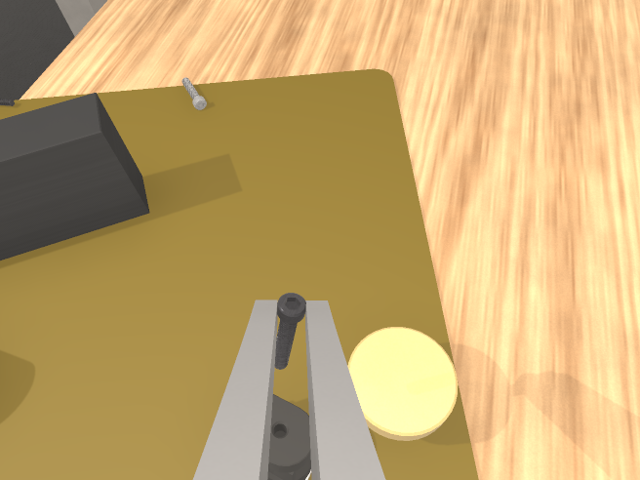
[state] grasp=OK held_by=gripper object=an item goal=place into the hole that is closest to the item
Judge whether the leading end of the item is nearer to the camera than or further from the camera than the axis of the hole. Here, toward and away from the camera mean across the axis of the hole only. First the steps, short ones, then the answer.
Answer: Tip at [279, 362], hole at [280, 429]
Gap along the axis ≈ 54.5 mm
Pushed straight in, it lands at [281, 431]
Its miss has a component of 2.2 px nearer to the camera
Scale that way ≈ 2.54 px/mm
Offset = 2.2 / 2.54 = 0.9 mm
=> Nearer
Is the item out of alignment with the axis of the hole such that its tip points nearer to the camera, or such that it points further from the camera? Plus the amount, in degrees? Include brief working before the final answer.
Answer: Tip at [279, 362]
30 mm back along its center line: [291, 308]
If it were straight, that would be at [278, 306]
The difference has a component of 2.5 px nearer to the camera
At about 3.09 px/mm, that's 2.5 / 3.09 = 0.8 mm
Its back end leans asin(0.8 / 30) = 2° that way, so its tip points further from the camera
=> Further, 2 degrees
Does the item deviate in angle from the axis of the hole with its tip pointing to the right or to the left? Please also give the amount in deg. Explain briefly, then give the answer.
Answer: Tip at [279, 362]
30 mm back along its center line: [291, 308]
If it were straight, that would be at [278, 306]
The difference has a component of 12.6 px to the right
At about 3.75 px/mm, that's 12.6 / 3.75 = 3.4 mm
Its back end leans asin(3.4 / 30) = 7° that way, so its tip points to the left
=> Left, 7 degrees
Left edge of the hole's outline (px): [273, 429]
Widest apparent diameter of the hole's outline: 14 px
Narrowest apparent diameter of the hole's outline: 13 px
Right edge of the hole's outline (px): [286, 429]
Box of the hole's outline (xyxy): [273, 422, 286, 436]
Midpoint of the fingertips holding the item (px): [291, 309]
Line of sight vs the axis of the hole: 22 degrees
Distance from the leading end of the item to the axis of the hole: 1.0 mm
